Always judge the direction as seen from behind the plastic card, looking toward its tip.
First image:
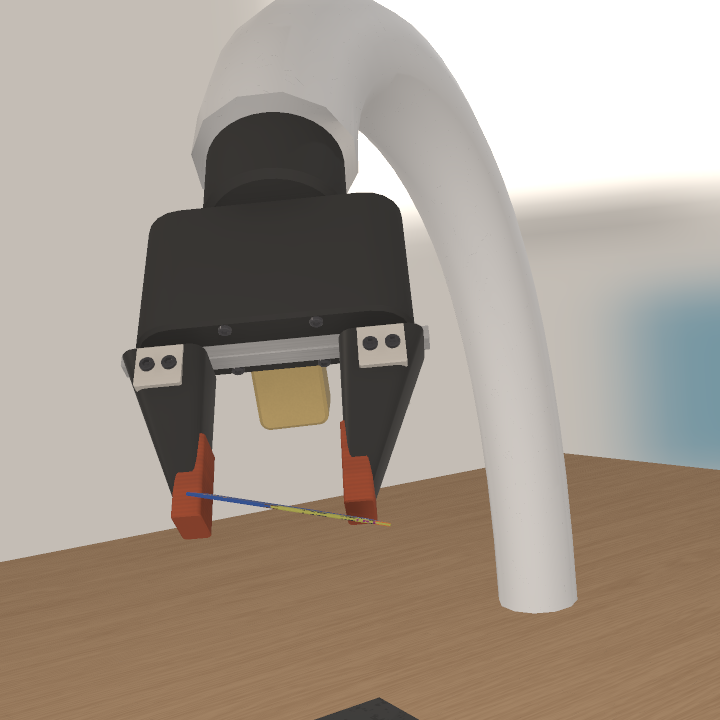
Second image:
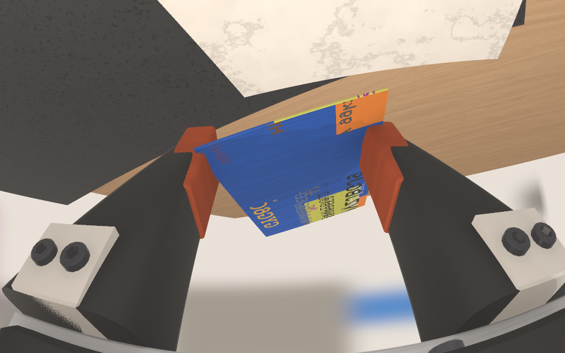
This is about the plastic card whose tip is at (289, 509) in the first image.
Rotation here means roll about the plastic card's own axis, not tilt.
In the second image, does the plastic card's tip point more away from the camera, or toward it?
Away
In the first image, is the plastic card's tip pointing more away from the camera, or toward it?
Toward
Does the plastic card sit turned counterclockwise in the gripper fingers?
Yes
